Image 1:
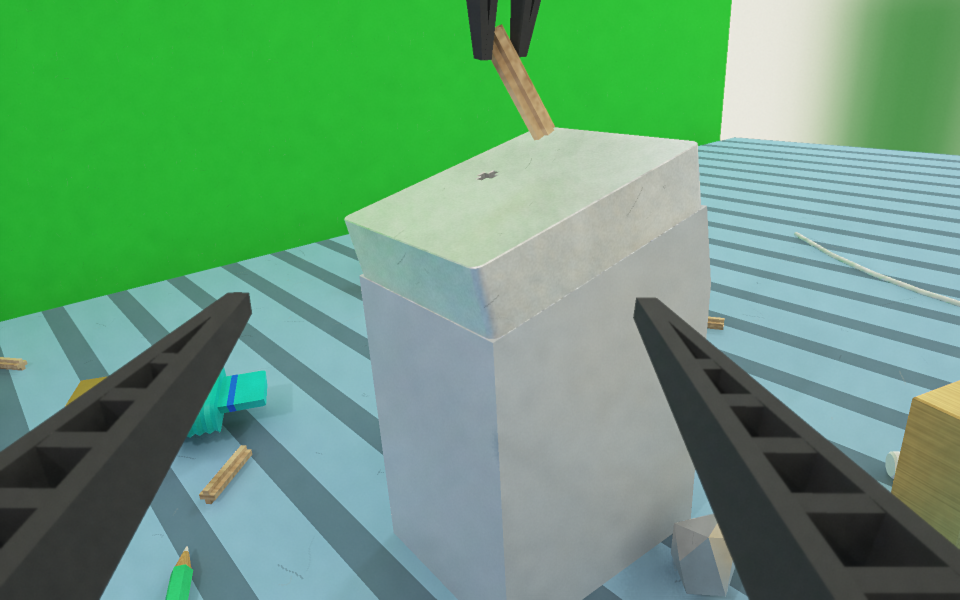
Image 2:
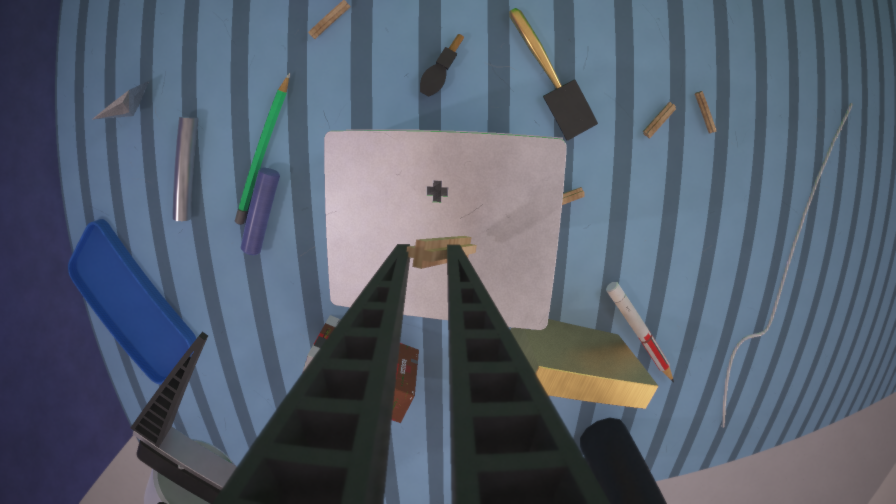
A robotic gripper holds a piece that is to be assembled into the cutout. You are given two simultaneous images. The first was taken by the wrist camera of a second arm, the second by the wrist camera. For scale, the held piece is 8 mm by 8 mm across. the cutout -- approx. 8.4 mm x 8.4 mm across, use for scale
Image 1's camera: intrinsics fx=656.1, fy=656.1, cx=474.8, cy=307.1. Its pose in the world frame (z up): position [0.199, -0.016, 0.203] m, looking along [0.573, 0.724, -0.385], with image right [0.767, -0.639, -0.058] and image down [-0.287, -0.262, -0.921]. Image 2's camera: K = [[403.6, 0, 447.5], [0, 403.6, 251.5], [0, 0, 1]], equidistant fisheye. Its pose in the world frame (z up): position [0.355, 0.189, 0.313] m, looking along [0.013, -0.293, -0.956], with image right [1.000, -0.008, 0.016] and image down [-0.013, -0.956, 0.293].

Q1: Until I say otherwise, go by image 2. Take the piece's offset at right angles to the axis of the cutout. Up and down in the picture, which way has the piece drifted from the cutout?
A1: Down

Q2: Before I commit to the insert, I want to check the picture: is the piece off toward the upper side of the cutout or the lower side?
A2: It's off toward the lower side in the picture.
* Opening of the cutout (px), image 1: x=487, y=175
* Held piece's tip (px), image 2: x=466, y=247
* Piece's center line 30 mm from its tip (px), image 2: x=430, y=252
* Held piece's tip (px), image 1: x=544, y=133
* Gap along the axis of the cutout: 12.0 mm
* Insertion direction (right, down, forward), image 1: [0.22, 0.84, 0.49]

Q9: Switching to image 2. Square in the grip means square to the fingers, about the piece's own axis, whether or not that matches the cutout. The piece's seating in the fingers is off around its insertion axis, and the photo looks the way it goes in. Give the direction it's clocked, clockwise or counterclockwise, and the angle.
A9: clockwise, 9°

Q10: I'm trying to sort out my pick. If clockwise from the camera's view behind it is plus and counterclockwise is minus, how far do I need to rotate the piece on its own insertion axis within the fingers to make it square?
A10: -9°
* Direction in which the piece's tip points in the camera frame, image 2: [0.40, -0.07, 0.91]
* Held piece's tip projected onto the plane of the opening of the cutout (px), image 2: x=470, y=238
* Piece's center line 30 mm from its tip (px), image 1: x=502, y=53
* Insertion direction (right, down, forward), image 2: [0.19, -0.28, 0.94]

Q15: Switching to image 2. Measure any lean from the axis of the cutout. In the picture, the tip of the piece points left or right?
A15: right

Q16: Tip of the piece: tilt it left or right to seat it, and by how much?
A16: Left by 13°
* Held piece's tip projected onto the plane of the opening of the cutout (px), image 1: x=550, y=166
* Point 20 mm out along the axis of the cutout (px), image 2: x=424, y=199

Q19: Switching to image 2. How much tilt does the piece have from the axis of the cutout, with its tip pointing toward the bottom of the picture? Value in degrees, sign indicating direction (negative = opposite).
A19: 11

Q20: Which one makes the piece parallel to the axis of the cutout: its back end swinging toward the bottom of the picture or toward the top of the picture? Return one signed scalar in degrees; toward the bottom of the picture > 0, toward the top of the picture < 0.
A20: 11
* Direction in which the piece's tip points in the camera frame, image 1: [0.50, 0.75, 0.43]
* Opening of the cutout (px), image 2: x=437, y=191
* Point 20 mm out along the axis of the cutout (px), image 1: x=475, y=120
